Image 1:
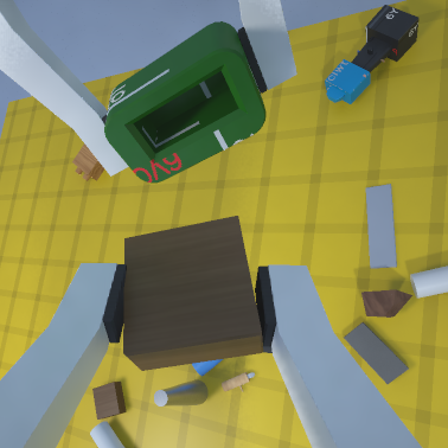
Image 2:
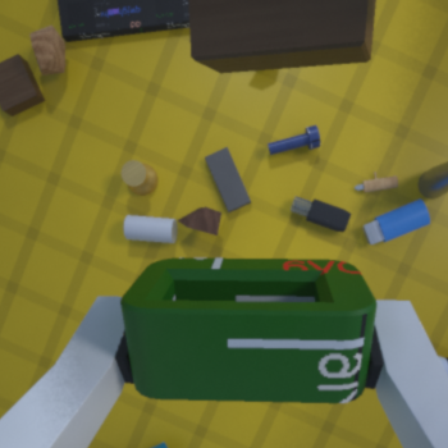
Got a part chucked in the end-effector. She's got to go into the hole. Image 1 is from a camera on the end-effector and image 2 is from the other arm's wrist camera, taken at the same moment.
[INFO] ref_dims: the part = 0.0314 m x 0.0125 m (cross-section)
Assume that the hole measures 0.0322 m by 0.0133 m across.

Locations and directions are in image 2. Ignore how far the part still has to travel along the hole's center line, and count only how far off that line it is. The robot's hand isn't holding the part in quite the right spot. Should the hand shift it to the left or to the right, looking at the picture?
It should shift it to the left.
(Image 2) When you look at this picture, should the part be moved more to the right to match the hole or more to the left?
left
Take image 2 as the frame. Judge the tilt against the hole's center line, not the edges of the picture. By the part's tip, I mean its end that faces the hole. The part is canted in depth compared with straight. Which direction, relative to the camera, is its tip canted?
Toward the camera
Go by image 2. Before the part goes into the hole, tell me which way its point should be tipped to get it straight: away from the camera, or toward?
Away
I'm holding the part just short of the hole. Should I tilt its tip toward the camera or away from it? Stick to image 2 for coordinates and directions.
Away from the camera.
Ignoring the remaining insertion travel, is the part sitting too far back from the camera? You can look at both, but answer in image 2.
Yes.
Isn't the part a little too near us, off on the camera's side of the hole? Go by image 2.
No
